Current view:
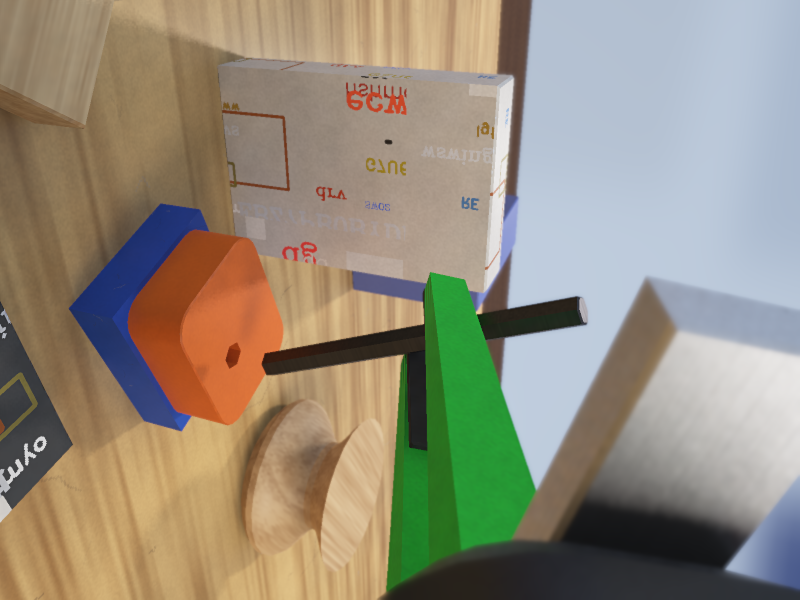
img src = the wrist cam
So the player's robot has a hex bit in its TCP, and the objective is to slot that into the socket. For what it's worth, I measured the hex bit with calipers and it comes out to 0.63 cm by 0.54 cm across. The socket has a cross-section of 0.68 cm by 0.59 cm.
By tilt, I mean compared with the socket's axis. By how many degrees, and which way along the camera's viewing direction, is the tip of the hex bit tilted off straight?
15.8° away from the camera
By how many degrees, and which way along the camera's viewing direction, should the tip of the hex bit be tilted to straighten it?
15.8° toward the camera
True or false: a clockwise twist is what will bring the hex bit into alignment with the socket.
False
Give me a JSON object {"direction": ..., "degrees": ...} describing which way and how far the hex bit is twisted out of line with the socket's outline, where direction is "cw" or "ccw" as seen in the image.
{"direction": "cw", "degrees": 20.5}
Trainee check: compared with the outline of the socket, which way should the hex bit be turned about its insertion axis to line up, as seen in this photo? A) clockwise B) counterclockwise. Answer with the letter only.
B
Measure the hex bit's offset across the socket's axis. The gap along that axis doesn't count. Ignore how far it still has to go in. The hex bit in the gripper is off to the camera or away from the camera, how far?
Away from the camera, 2.8 mm.
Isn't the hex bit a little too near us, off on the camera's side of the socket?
No
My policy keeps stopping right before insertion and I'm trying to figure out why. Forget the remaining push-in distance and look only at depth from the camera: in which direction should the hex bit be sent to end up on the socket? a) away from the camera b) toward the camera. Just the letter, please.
b
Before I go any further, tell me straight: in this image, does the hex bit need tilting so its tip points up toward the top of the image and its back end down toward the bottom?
Yes
